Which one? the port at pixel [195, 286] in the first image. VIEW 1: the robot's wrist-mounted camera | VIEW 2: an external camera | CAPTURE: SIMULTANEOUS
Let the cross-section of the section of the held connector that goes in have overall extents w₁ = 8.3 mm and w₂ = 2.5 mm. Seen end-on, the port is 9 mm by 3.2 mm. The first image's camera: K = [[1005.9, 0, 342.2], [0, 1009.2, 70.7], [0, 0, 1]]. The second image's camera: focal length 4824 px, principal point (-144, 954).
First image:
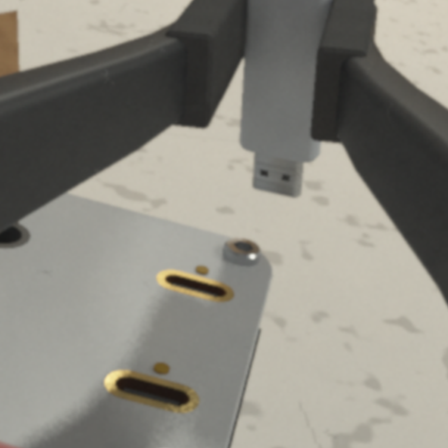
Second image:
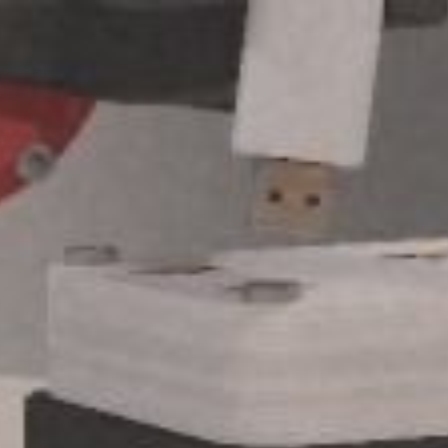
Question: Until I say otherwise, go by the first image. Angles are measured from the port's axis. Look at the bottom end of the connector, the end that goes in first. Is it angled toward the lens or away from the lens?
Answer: away

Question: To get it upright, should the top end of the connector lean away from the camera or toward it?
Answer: away

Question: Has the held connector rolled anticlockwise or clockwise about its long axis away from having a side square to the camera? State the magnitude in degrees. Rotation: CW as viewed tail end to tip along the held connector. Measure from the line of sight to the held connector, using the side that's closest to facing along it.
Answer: Clockwise, 19 degrees

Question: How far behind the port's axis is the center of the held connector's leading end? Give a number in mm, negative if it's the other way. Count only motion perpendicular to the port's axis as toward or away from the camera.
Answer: +21.5

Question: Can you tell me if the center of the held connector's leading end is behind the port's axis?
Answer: Yes

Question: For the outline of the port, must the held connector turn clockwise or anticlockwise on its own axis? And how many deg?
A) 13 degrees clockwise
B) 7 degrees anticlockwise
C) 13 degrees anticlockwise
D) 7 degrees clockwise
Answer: C

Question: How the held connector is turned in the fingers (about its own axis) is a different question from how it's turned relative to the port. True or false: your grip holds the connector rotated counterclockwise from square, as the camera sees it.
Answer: False

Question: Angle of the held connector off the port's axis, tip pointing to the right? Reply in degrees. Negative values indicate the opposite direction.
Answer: +10

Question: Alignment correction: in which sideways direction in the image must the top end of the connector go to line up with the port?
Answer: Right
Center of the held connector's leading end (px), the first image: (276, 191)
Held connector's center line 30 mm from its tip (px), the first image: (289, 11)
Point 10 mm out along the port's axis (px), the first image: (211, 223)
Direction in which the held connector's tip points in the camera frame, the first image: [-0.09, 0.94, 0.34]
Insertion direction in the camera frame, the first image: [-0.26, 0.92, 0.29]
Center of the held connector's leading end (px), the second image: (287, 233)
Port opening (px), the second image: (269, 288)
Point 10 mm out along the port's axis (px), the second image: (267, 189)
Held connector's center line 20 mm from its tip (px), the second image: (313, 24)
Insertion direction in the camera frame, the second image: [0.03, 0.97, 0.22]
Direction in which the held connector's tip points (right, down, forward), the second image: [-0.11, 0.99, 0.12]
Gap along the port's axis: 7.4 mm
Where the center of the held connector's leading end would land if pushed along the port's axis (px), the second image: (288, 309)
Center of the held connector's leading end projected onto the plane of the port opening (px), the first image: (265, 231)
